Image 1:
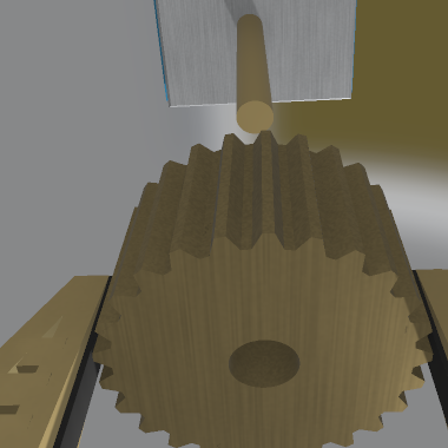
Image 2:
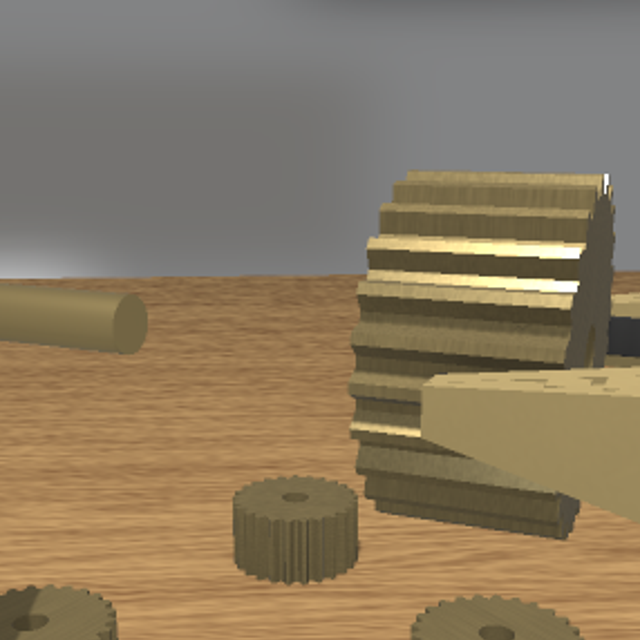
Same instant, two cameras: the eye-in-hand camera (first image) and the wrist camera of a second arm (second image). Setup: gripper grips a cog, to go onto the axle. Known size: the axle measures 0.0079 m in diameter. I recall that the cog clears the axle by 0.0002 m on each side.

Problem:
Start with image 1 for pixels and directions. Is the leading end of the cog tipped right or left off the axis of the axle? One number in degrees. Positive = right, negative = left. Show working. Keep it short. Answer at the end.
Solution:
Leading end at (262, 243)
20 mm back along its center line: (264, 362)
If it were straight, that would be at (269, 361)
The difference has a component of 5.5 px left
At about 8.61 px/mm, that's 5.5 / 8.61 = 0.6 mm
Its tail end leans asin(0.6 / 20) = 2° that way, so its leading end points right
Answer: 2
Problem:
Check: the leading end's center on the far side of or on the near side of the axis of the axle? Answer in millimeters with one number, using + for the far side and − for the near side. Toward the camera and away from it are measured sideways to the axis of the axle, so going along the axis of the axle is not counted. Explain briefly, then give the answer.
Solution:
Image 1: leading end at (262, 243), axle at (255, 117)
Image 2: leading end at (407, 345), axle at (130, 324)
Let g be the gap along the axis, d the offset away from image 1's camera, and s the offset to the right in image 1
s ≈ 0.0 mm
In image 1 it looks 18.9 mm out along the axis: 0.48 g + 0.88 d = 18.9
In image 2 it looks 31.2 mm out along the axis: 0.83 g - 0.14 d - 0.55 s = 31.2
Solving: g = 37.7 mm, d = 0.9 mm
Answer: 0.9
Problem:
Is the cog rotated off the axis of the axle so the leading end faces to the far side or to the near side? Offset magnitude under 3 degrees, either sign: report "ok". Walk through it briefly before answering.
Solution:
Leading end at (262, 243)
20 mm back along its center line: (264, 362)
If it were straight, that would be at (269, 361)
The difference has a component of 0.0 px to the far side
At about 5.75 px/mm, that's 0.0 / 5.75 = 0.0 mm
Its tail end leans asin(0.0 / 20) = 0° that way
Answer: ok
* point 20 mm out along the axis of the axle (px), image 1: (258, 171)
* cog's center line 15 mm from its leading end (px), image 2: (539, 356)
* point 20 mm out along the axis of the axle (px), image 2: (268, 338)
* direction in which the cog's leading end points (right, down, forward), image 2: [-0.93, -0.12, 0.35]
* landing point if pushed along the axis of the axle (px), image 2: (130, 319)
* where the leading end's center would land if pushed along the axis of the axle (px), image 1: (255, 120)
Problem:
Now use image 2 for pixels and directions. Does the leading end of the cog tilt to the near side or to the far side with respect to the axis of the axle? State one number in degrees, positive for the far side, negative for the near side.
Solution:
-2
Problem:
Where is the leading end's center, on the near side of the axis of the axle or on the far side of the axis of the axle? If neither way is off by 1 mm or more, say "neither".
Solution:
neither
